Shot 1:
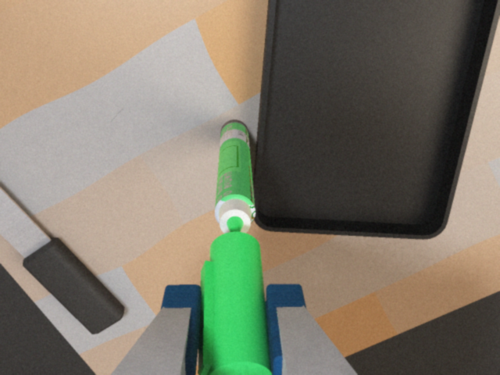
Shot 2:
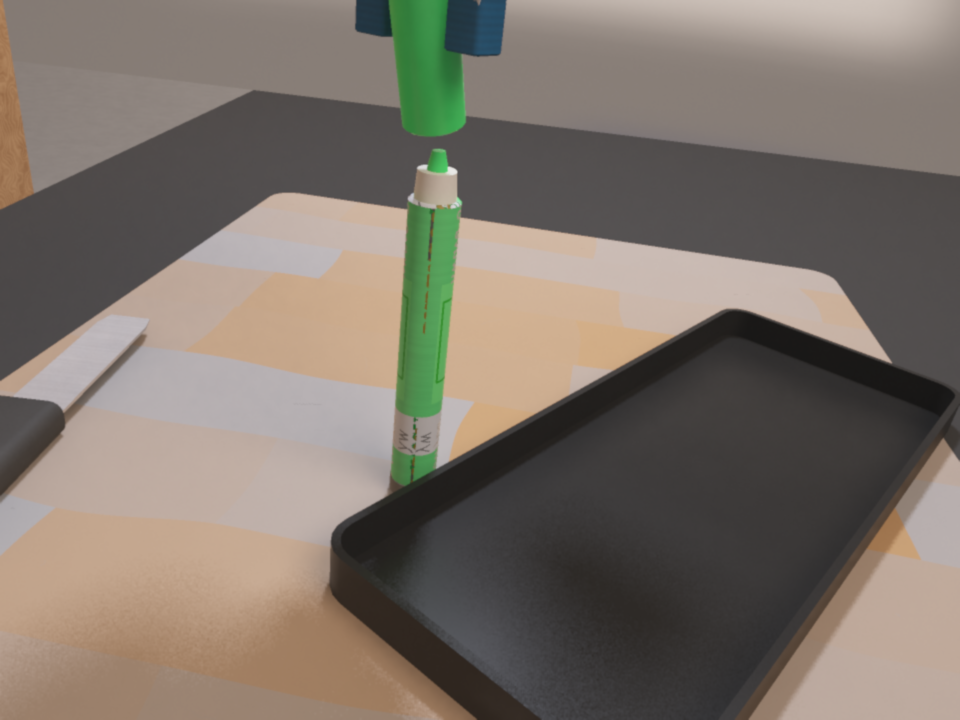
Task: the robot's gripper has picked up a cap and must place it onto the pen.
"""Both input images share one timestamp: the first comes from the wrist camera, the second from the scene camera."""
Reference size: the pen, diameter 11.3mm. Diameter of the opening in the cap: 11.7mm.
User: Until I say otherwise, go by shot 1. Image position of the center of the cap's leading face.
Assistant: (235, 249)
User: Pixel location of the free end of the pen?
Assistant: (235, 230)
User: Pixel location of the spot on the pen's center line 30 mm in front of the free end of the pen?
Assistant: (235, 284)
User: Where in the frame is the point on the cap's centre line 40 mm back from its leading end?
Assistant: (239, 366)
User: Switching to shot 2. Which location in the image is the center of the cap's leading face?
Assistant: (434, 123)
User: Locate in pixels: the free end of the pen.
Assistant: (438, 150)
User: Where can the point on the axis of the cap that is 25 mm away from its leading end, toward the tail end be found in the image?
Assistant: (425, 17)
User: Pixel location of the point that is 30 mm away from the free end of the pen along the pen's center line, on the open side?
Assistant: (449, 22)
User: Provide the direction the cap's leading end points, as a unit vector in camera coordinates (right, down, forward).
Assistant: [0.04, 0.76, 0.65]
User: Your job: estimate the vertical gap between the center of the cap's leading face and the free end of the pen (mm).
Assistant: 7.1 mm
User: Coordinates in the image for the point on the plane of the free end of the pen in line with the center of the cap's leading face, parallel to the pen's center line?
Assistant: (431, 151)
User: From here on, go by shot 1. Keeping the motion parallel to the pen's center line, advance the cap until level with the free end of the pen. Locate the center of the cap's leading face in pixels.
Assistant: (235, 238)
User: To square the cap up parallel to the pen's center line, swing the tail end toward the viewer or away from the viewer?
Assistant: Toward
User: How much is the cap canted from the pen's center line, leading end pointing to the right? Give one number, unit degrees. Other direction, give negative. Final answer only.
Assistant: -1
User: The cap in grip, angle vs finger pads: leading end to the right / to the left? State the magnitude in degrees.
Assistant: Left, 2°
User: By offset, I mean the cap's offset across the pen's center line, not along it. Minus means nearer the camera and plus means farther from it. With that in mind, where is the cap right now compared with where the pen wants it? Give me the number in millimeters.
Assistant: +2.7 mm
